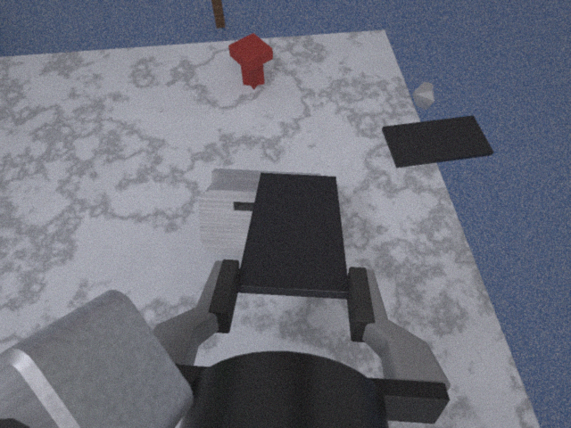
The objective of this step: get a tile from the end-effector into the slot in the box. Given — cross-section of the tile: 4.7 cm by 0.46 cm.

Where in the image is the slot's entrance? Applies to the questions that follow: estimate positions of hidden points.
(269, 208)

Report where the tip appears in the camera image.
(298, 177)

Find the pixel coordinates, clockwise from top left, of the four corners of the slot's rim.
(233, 202), (305, 205), (304, 214), (233, 210)

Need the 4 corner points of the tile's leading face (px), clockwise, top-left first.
(260, 172), (336, 176), (335, 182), (260, 178)

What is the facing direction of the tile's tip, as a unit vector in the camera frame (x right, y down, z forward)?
[0.05, -0.60, 0.80]

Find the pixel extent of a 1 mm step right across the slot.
1.5

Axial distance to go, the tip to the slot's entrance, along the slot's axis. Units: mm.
8.9 mm

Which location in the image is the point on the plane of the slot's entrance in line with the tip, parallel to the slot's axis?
(298, 173)

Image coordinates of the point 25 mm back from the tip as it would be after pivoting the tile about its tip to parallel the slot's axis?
(297, 190)

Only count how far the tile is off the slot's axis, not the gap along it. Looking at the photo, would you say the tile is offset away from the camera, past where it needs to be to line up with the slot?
No

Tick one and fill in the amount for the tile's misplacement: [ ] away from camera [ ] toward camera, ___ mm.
Toward camera, 27.5 mm

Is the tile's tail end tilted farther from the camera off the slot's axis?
Yes

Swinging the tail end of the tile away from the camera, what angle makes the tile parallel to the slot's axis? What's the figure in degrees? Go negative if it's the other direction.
-14

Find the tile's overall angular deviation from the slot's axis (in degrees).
14
